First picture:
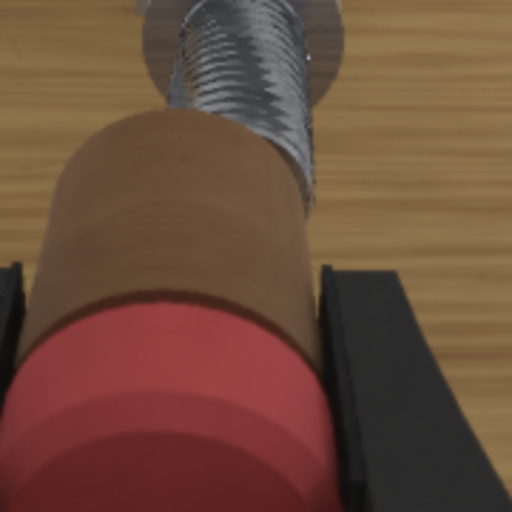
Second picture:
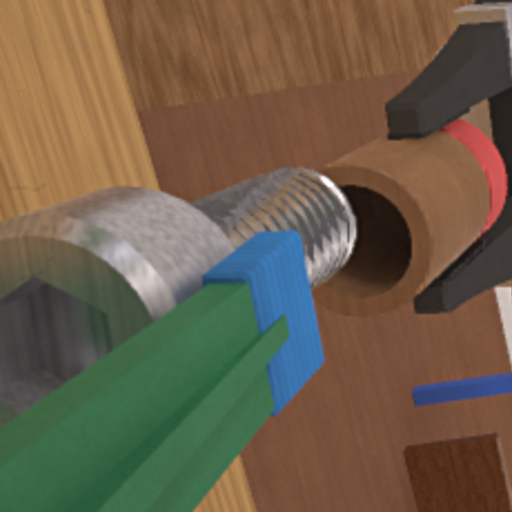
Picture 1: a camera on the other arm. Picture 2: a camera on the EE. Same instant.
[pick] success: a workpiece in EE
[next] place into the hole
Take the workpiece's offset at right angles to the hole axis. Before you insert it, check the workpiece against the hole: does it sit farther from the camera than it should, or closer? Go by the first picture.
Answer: Farther
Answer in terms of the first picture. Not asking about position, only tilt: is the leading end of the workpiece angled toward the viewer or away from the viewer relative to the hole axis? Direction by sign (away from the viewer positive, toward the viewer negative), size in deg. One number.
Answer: 1
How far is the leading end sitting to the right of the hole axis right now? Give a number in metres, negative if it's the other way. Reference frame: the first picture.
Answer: 0.006
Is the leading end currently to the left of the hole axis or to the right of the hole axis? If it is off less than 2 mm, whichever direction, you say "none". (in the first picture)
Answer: Right
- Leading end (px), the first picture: (233, 197)
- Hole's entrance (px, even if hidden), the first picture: (177, 220)
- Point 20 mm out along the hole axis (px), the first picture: (181, 137)
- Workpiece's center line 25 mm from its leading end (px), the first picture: (238, 105)
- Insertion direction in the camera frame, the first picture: [-0.03, 0.50, -0.87]
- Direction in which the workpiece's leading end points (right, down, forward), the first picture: [-0.08, 0.51, -0.86]
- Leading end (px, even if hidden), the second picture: (299, 225)
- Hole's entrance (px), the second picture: (355, 242)
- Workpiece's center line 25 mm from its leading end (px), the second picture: (223, 264)
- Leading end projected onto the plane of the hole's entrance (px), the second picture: (329, 207)
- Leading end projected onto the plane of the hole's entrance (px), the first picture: (234, 249)
